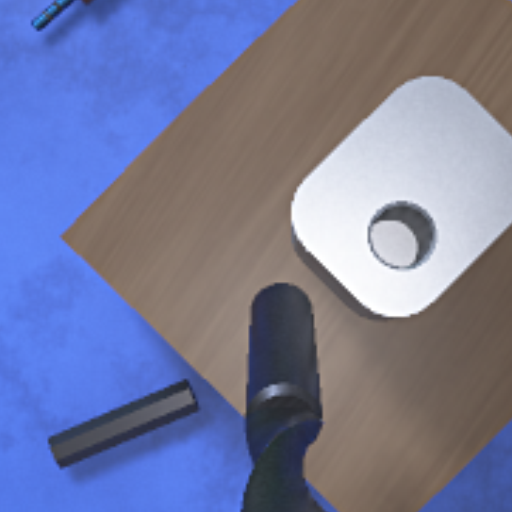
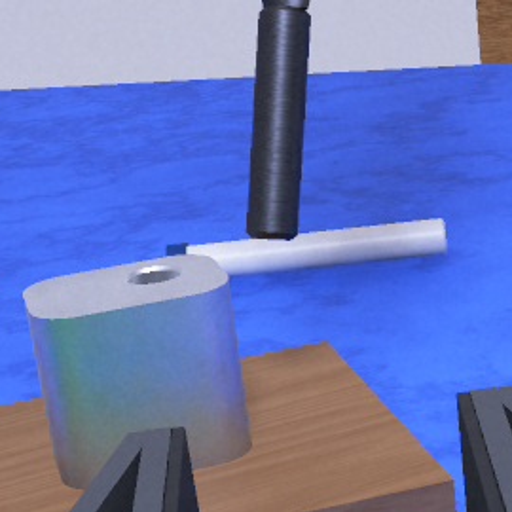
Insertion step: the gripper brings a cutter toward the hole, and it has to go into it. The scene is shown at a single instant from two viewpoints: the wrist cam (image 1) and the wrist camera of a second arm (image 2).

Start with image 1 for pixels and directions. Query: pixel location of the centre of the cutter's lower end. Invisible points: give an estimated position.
(281, 310)
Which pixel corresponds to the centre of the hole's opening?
(402, 235)
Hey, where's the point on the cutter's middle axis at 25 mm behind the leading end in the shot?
(282, 364)
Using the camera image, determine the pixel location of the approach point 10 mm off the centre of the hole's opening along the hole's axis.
(408, 230)
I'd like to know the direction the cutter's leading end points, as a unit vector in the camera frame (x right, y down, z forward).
[0.03, -0.49, 0.87]
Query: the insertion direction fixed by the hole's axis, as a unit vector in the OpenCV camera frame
[0.04, -0.14, 0.99]
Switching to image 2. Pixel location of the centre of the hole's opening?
(153, 274)
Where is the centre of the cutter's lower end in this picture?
(271, 238)
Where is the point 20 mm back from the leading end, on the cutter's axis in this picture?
(277, 140)
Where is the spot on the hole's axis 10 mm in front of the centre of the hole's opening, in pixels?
(146, 228)
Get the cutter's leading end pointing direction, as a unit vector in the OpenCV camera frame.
[-0.06, 0.99, 0.09]
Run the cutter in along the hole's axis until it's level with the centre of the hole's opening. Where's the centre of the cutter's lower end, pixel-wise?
(274, 260)
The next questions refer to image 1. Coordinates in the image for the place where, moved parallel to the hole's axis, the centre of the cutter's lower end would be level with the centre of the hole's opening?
(281, 311)
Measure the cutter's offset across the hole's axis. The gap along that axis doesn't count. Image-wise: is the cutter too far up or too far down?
Too far down
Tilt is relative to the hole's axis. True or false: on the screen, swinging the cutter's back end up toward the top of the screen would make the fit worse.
False
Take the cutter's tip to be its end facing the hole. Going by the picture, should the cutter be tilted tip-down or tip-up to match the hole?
tip-down
